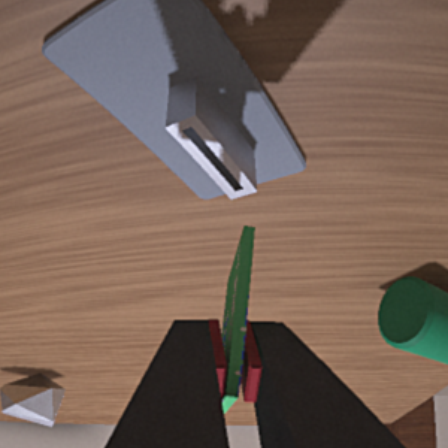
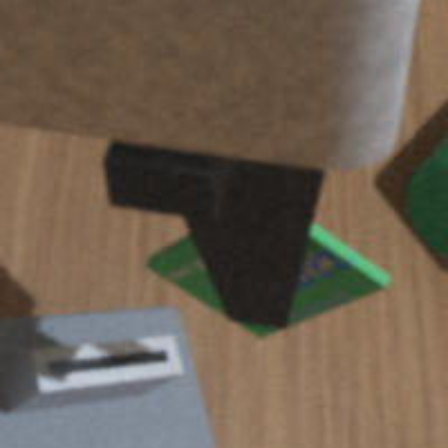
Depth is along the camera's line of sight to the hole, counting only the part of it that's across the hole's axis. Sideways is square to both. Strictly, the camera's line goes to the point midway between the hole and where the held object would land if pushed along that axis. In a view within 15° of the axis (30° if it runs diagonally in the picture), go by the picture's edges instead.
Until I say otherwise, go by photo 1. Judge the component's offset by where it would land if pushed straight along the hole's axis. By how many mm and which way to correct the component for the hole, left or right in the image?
5 mm left
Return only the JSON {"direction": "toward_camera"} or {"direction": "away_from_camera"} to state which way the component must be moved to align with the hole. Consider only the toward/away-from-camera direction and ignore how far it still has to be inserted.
{"direction": "toward_camera"}
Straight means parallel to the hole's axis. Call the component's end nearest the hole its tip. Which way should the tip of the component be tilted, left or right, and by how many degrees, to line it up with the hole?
Left, 6 degrees
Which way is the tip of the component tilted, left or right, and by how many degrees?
Right, 6 degrees
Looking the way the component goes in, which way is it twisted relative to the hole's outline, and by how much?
Clockwise, 35°
